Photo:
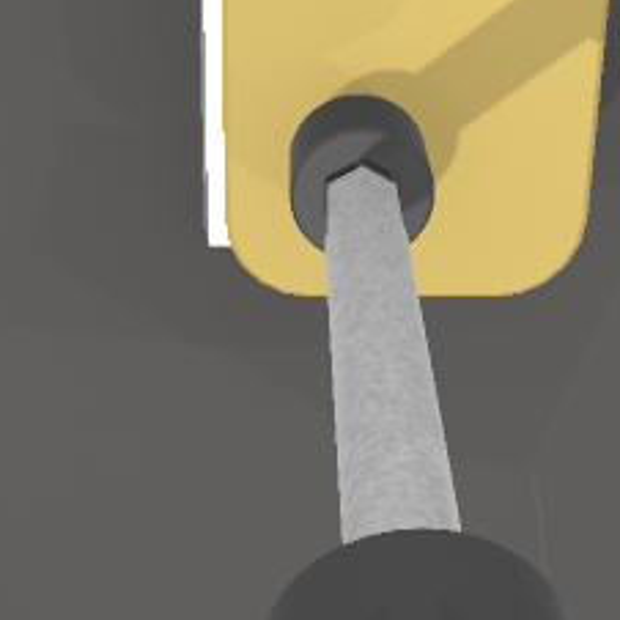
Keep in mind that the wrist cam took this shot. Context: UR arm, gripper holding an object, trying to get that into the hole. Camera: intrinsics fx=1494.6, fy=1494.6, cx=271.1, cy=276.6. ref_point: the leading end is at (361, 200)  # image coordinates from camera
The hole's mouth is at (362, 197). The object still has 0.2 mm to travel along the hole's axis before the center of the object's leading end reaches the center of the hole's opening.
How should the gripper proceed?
It's lined up and straight, so guide it straight in.
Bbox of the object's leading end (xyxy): [331, 171, 390, 229]
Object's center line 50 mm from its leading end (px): (397, 501)
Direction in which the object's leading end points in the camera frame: [0.01, -0.43, 0.90]
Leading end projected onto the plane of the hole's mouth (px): (361, 200)
